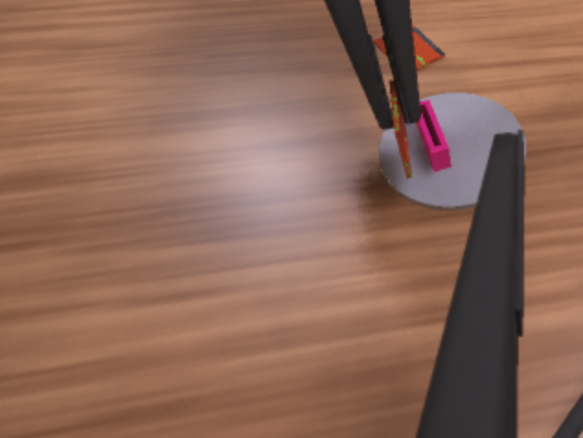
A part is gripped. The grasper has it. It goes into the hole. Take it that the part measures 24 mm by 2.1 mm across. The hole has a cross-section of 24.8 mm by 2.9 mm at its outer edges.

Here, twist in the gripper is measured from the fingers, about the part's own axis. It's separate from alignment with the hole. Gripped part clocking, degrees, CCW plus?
-8°

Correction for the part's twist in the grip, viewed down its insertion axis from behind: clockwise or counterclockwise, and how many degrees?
Counterclockwise 8°

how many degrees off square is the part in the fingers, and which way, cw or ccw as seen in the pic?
8° cw

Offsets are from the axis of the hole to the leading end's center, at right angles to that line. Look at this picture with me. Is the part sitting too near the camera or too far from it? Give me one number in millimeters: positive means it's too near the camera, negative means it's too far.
+14.9 mm

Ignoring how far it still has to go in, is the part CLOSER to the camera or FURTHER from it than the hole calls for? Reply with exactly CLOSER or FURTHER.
CLOSER

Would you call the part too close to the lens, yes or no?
Yes

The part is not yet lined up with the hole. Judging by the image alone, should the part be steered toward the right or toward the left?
Toward the right

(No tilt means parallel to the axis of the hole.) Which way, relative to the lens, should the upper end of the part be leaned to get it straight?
Away from the lens

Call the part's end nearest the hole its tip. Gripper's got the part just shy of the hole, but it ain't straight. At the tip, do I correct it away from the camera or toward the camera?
Toward

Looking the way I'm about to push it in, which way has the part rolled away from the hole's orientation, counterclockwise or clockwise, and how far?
Clockwise, 10°.
